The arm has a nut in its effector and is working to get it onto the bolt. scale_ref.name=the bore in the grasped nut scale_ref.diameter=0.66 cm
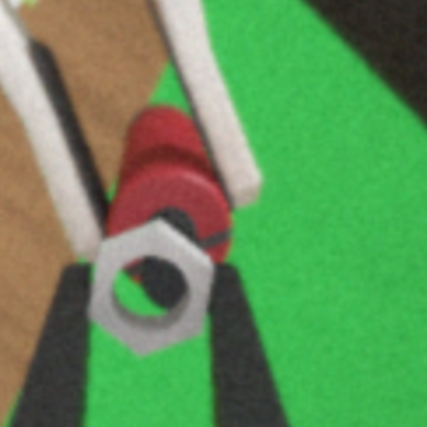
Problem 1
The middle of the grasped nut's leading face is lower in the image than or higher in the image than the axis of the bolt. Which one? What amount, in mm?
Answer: 0 mm
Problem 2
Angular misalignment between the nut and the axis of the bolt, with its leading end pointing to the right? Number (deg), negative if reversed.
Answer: 0
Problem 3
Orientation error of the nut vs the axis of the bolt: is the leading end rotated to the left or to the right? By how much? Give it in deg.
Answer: 0 degrees
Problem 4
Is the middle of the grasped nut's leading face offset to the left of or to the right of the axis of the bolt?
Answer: left
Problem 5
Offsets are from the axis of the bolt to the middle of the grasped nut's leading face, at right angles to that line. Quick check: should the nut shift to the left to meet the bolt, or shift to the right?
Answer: It should shift to the right.
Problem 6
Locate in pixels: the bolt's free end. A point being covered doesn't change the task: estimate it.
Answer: [173, 280]
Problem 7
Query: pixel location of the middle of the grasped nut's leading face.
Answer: [150, 279]
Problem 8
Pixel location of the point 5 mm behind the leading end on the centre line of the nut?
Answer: [150, 293]
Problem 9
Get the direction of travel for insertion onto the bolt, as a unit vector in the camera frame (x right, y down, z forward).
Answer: [0.02, -0.02, 1.00]
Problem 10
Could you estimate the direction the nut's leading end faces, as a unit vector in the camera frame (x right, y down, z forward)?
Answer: [0.02, -0.02, 1.00]
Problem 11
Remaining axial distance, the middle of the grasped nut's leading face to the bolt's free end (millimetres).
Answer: Hard to tell from nearly end-on: roughly 0 to 5 mm. A look from the side would settle it.
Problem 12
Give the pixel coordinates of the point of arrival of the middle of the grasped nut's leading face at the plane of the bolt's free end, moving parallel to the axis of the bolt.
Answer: [150, 279]
